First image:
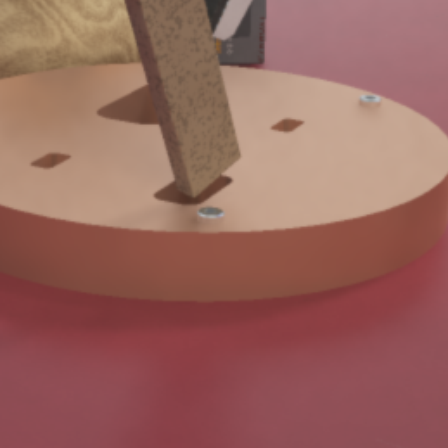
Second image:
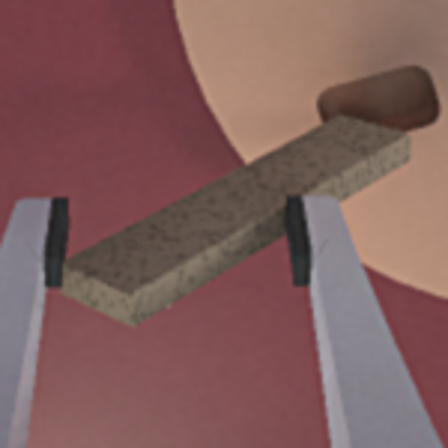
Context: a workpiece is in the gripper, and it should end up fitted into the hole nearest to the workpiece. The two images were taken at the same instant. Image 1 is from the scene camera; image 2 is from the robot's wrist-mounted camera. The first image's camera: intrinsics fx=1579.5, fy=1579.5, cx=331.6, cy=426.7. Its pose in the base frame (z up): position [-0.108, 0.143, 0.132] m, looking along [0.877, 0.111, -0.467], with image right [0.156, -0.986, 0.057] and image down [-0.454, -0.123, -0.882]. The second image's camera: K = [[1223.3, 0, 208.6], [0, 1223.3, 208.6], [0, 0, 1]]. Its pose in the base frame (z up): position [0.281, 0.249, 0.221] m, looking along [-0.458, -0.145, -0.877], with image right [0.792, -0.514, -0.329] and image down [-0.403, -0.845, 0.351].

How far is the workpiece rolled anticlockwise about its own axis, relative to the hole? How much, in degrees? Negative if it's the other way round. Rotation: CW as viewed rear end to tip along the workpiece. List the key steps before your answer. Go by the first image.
Across its tip, its midline runs from x=185, y=193 to x=233, y=152
Matched to the hole, that would run from x=195, y=197 to x=223, y=149
So it's rolled about 20° clockwise
Answer: -20

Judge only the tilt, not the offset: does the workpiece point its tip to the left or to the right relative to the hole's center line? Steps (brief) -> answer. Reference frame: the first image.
Tip at x=209, y=173
30 mm back along its center line: x=180, y=60
If it were straight, that would be at x=212, y=33
The difference has a component of 31.5 px to the left
At about 4.94 px/mm, that's 31.5 / 4.94 = 6.4 mm
Its rear end leans asin(6.4 / 30) = 12° that way, so its tip points to the right
Answer: Right

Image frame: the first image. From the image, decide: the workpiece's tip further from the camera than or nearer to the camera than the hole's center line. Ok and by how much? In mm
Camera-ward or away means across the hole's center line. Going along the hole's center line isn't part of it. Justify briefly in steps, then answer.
The first image: tip at x=209, y=173, hole at x=193, y=187
The second image: tip at x=373, y=137, hole at x=377, y=106
Let g be the gap along the axis, d the offset away from the first image's camera, and s the offset to the right in the first image
s ≈ 3.3 mm
In the first image it looks 3.2 mm out along the axis: 0.94 g + 0.33 d = 3.2
In the second image it looks 4.7 mm out along the axis: 0.34 g - 0.92 d + 0.2 s = 4.7
Solving: g = 4.4 mm, d = -2.8 mm
Answer: Nearer, 2.8 mm

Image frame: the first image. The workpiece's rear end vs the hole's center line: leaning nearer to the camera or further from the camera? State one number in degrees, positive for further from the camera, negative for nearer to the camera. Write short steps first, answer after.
If it were straight, the workpiece would be seen about 71° from end-on
It's seen about 50° from end-on
Its rear end leans 71 - 50 = 21° nearer to the camera, so its tip points further from the camera
Answer: -21
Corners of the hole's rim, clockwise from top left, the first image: x=147, y=197, x=191, y=169, x=238, y=178, x=196, y=207
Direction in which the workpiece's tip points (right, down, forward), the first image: [0.14, 0.63, 0.76]
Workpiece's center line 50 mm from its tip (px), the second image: x=173, y=250
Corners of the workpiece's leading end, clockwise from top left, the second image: x=338, y=114, x=410, y=133, x=410, y=162, x=339, y=141
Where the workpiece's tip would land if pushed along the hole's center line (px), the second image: x=378, y=130
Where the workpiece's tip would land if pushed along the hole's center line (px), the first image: x=209, y=192
